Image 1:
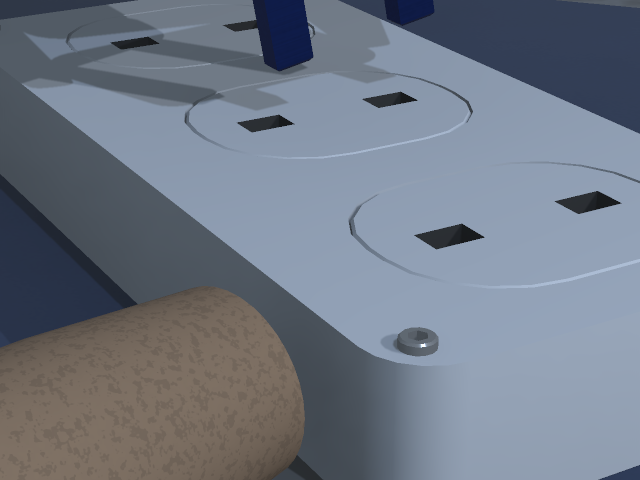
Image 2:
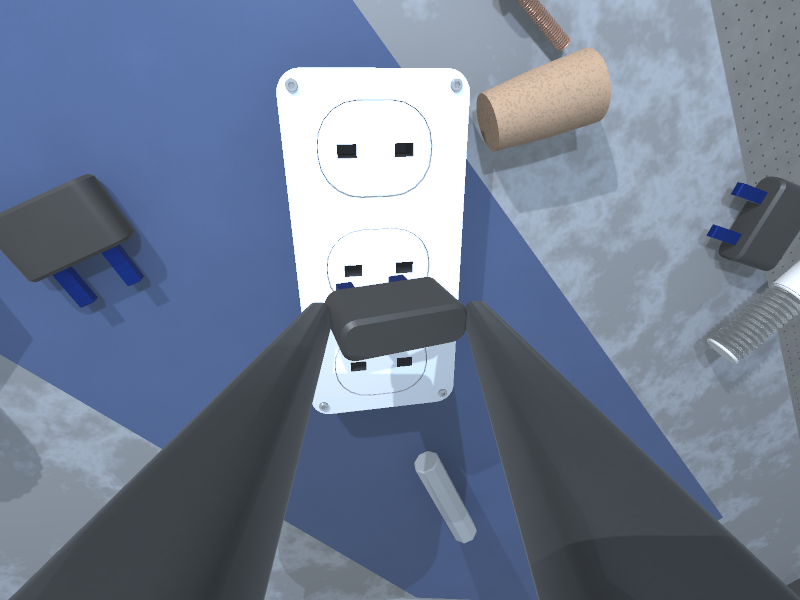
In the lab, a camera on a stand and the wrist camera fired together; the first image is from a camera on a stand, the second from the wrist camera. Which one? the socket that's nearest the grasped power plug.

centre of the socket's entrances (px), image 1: (329, 111)
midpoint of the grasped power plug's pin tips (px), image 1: (351, 40)
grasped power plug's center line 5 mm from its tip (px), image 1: (346, 9)
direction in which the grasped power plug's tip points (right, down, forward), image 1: [0.16, 0.87, 0.47]
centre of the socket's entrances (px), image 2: (379, 269)
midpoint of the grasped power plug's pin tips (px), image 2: (369, 283)
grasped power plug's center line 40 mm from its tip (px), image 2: (404, 328)
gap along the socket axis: 10 mm
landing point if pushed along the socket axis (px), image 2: (367, 274)
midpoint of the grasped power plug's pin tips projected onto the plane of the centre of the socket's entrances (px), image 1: (350, 102)

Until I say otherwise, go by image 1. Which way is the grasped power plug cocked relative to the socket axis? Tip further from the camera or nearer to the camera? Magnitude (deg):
further, 5 degrees

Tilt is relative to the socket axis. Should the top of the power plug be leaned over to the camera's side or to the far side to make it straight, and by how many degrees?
To the far side, 5 degrees.

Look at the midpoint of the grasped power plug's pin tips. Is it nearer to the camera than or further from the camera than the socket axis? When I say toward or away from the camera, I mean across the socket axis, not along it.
further

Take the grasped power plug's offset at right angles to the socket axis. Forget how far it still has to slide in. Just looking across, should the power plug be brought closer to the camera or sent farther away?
closer
